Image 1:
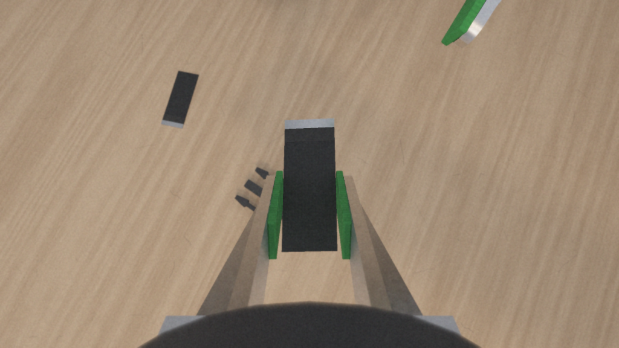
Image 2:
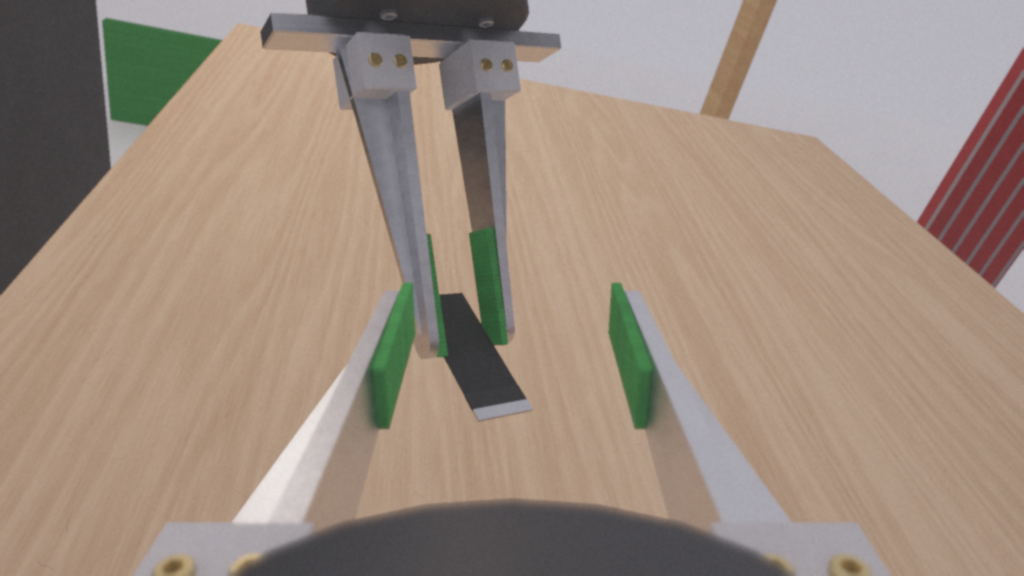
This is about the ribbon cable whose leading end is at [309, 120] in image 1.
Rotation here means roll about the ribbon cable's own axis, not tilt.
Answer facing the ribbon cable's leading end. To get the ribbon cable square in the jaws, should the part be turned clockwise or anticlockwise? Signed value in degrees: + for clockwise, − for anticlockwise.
-5
